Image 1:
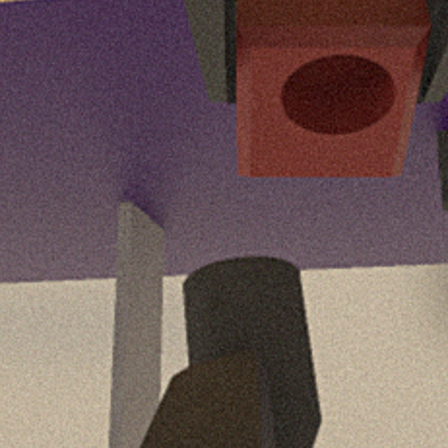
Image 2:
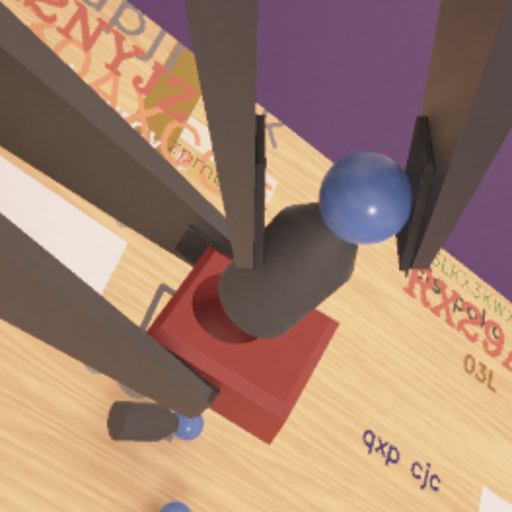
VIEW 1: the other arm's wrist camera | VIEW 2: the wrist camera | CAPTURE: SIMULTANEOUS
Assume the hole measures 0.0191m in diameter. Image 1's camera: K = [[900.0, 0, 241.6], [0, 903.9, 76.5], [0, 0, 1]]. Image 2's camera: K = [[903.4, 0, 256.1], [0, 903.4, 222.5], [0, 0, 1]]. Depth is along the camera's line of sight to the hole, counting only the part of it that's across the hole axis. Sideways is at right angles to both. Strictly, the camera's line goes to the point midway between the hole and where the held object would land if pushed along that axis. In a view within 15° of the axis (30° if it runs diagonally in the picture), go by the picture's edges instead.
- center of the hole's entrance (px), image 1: (338, 96)
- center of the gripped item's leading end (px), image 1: (241, 276)
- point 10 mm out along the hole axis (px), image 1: (343, 142)
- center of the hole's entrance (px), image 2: (232, 307)
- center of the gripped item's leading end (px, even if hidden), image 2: (256, 299)
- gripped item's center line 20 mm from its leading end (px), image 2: (311, 248)
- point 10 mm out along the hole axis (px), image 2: (243, 284)
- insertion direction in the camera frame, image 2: [-0.26, 0.58, 0.77]
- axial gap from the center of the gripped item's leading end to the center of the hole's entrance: 30.7 mm
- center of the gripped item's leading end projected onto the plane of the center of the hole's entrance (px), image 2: (220, 371)
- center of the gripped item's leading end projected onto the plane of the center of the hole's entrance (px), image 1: (241, 119)
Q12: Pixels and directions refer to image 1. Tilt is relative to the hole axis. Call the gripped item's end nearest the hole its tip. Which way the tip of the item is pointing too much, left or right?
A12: It points too much to the left.
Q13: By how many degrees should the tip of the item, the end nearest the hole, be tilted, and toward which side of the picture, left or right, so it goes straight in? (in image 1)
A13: 5° to the right
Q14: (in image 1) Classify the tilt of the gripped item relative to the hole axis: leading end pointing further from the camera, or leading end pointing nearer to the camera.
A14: nearer
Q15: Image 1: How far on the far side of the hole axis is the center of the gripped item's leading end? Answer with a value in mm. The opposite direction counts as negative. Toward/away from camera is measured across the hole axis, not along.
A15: 4.5
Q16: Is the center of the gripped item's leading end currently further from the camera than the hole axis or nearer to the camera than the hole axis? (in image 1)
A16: further
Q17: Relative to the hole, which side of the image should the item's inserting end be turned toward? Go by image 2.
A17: Right
